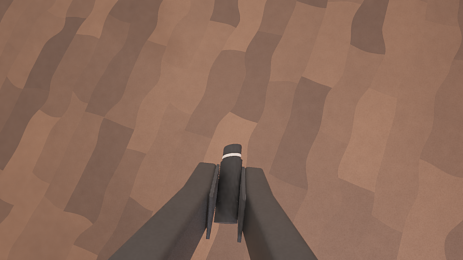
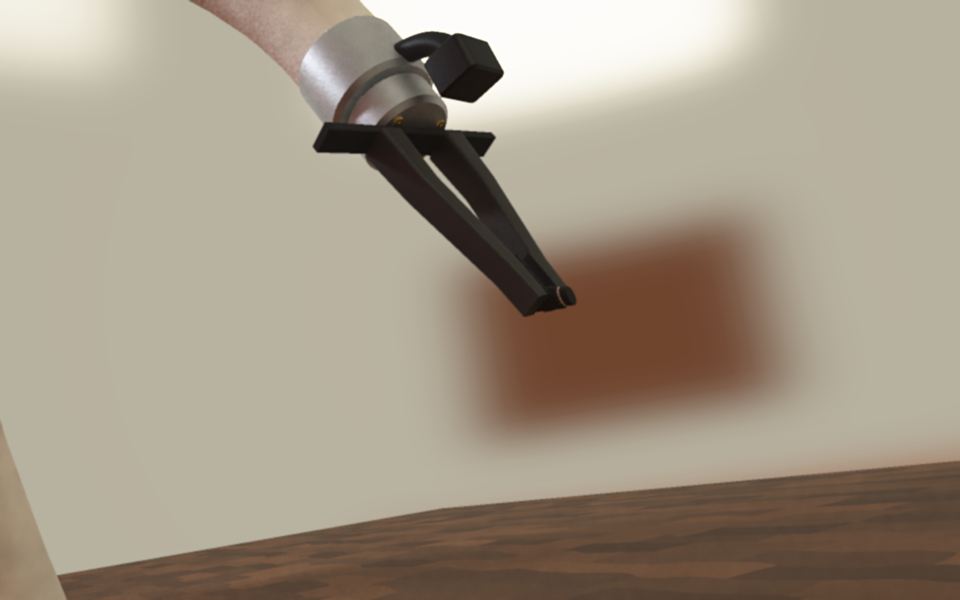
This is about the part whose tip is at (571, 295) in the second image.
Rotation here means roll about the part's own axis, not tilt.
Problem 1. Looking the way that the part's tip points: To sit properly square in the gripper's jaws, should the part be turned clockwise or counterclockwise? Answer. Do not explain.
Counterclockwise
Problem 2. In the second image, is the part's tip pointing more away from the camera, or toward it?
Toward
